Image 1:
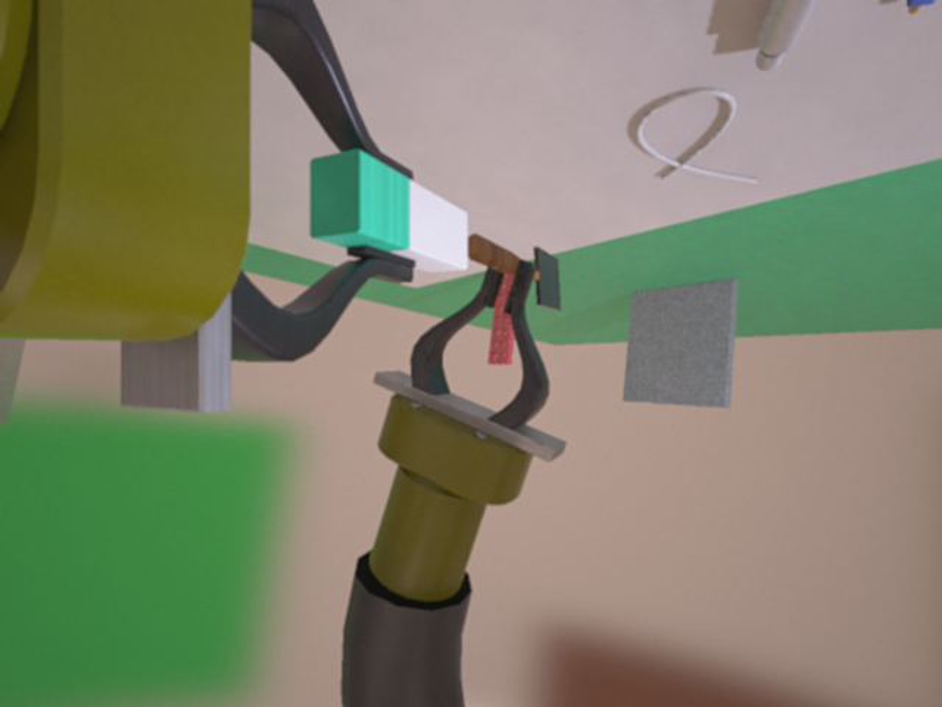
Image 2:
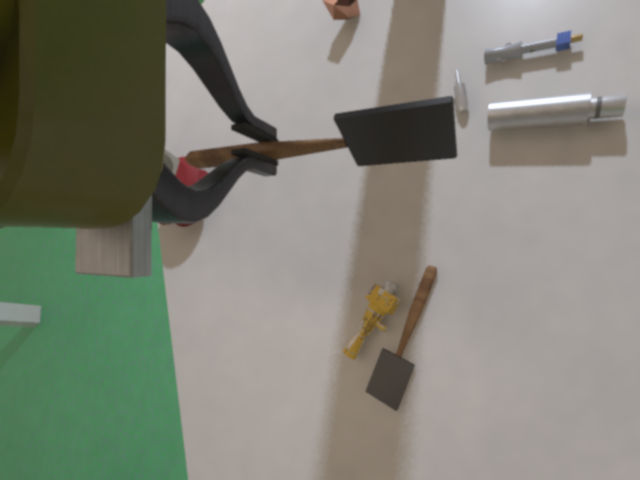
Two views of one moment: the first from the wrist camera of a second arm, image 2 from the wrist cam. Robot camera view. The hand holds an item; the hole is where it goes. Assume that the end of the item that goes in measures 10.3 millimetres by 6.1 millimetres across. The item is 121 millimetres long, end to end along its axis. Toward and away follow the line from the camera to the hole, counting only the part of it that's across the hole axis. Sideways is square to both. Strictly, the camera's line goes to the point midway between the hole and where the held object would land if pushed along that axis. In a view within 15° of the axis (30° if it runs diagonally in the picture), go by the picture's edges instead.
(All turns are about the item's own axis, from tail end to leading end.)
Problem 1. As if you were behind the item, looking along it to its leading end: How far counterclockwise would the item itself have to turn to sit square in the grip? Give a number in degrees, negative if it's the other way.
22

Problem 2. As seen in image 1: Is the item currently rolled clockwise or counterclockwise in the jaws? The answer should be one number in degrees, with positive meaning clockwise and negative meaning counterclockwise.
-22
